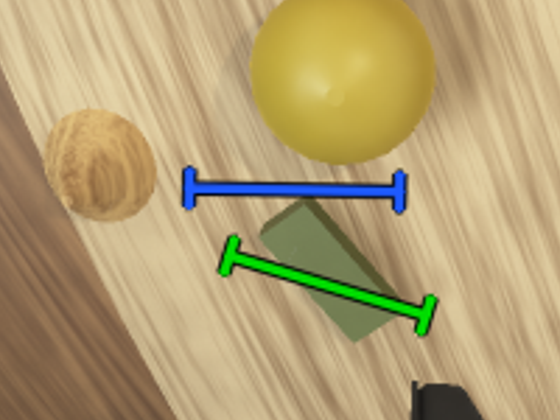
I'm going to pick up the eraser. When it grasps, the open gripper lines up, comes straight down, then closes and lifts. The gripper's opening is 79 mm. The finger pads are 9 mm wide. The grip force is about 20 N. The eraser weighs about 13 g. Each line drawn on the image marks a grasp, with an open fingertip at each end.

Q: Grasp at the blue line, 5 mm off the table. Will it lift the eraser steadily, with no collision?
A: No
